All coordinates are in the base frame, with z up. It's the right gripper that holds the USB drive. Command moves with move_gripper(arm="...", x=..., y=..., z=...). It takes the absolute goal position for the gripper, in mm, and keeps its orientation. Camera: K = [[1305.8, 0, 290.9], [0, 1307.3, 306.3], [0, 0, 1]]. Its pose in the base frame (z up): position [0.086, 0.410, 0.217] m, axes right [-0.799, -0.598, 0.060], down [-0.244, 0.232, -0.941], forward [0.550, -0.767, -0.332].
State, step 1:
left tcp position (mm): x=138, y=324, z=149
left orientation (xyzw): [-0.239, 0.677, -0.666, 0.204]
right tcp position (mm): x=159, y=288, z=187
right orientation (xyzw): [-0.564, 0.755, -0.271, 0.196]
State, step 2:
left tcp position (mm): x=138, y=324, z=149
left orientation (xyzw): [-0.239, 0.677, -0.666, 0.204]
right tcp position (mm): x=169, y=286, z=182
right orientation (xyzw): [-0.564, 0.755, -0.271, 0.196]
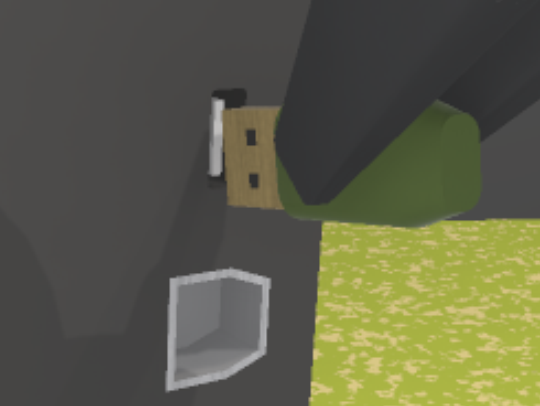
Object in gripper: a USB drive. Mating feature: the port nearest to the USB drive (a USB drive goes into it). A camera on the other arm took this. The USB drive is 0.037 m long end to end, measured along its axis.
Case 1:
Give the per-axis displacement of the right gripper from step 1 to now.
x=10, y=-2, z=-5
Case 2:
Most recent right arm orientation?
[-0.564, 0.755, -0.271, 0.196]
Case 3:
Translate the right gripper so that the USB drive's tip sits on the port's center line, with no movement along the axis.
move_gripper(arm="right", x=169, y=286, z=184)
